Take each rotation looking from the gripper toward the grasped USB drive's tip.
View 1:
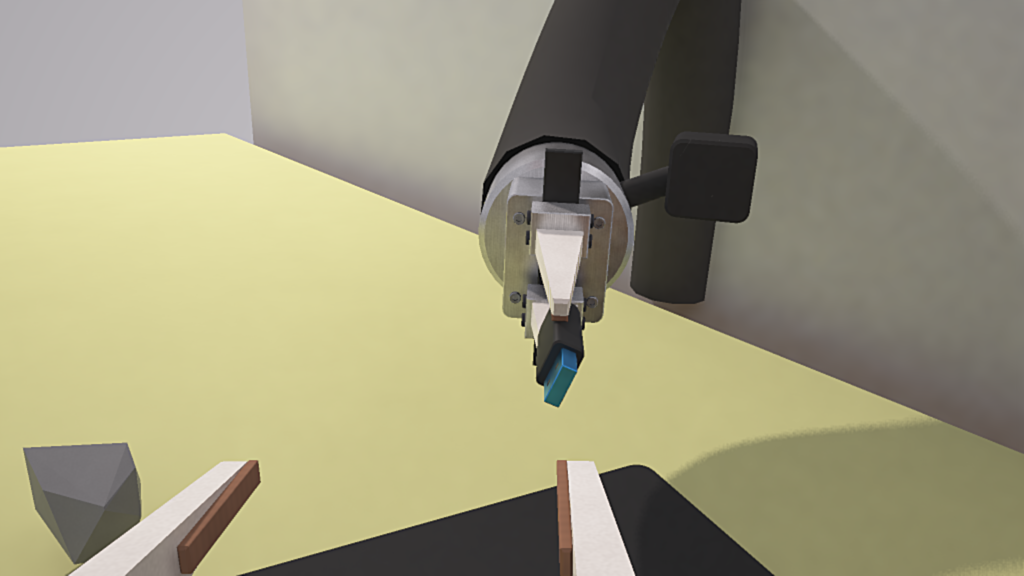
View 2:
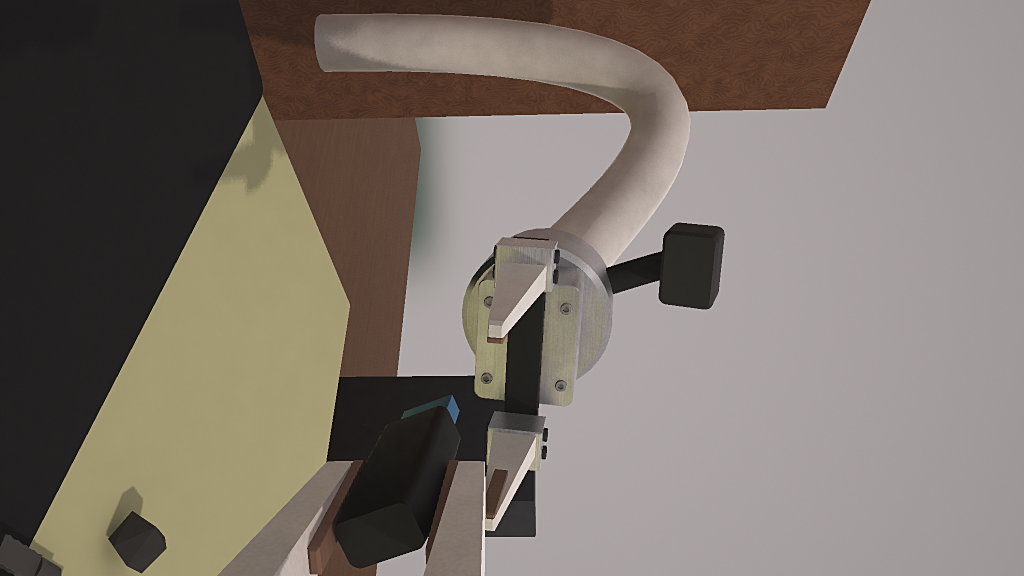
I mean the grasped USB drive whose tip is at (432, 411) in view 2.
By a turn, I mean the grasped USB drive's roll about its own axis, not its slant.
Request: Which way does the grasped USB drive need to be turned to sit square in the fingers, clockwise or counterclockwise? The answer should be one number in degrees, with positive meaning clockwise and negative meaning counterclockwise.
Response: 21
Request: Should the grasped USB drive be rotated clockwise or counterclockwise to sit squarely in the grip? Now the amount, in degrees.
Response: Clockwise, 21 deg
